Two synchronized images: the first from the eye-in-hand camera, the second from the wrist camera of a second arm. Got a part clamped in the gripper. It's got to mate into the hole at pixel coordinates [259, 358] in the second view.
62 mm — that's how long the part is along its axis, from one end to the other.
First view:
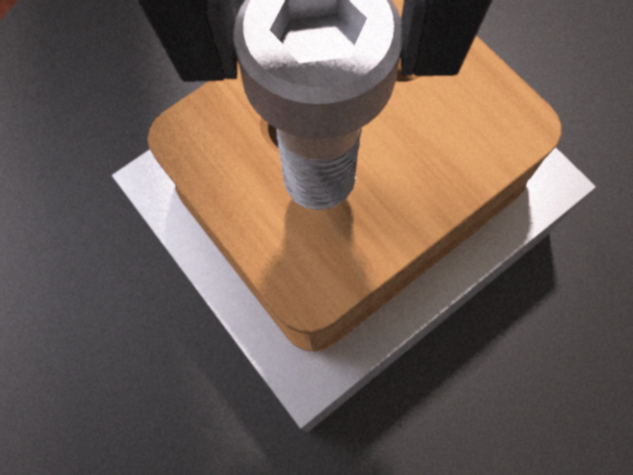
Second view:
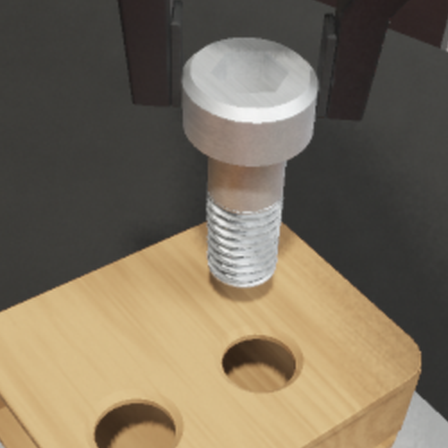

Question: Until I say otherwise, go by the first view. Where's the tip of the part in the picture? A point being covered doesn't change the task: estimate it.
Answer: (319, 178)
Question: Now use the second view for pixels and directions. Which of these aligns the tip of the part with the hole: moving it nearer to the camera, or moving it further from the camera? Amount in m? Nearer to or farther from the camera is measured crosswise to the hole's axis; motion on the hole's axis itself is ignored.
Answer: Nearer, 0.024 m
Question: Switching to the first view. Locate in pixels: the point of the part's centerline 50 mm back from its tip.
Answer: (318, 64)
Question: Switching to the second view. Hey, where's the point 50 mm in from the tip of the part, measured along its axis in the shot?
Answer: (248, 115)
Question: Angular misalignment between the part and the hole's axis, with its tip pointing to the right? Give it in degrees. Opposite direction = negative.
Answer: 1
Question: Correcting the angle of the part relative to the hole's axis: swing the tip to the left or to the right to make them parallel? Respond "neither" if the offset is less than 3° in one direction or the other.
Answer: neither
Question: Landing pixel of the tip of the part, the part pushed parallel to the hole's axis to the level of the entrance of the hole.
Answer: (239, 294)
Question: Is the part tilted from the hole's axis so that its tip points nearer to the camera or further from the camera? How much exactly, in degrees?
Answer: Further, 3°
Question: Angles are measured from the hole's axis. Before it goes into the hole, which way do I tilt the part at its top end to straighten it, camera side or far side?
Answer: Far side
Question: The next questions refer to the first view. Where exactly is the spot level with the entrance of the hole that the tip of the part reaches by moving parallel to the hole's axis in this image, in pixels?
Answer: (320, 195)
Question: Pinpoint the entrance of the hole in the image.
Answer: (300, 122)
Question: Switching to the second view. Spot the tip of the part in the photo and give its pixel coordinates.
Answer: (241, 263)
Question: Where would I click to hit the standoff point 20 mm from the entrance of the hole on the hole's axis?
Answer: (264, 308)
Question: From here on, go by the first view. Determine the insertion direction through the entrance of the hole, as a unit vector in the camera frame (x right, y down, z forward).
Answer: [0.03, 0.32, 0.95]
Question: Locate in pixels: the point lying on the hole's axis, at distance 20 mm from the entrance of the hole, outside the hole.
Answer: (297, 85)
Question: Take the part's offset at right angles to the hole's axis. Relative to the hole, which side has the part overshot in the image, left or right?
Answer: Right
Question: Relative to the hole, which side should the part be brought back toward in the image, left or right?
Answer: Left
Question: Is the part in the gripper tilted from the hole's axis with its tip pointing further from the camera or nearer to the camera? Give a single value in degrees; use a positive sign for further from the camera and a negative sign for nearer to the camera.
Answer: -2
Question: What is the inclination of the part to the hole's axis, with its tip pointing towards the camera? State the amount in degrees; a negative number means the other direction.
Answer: 2
